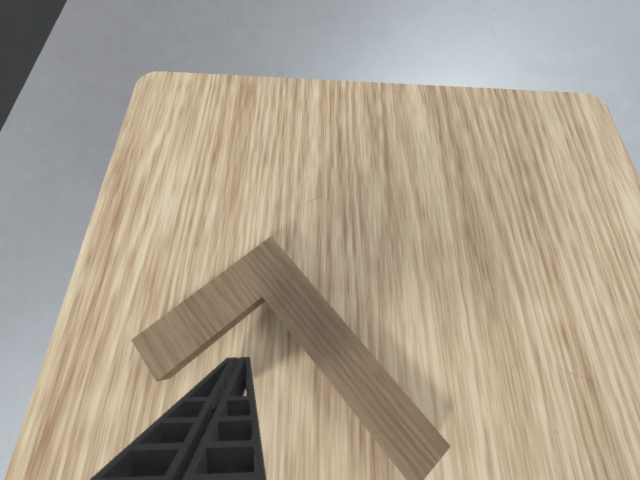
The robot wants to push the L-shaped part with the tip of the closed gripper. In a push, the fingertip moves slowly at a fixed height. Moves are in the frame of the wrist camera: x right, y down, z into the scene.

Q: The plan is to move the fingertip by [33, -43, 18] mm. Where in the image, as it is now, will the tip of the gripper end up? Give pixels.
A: [315, 269]

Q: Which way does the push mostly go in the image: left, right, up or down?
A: up

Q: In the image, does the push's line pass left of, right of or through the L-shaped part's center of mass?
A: Left of it

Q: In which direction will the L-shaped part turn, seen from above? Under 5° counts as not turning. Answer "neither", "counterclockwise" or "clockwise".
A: clockwise

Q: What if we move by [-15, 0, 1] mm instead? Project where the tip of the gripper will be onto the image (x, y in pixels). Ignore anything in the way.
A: [206, 369]
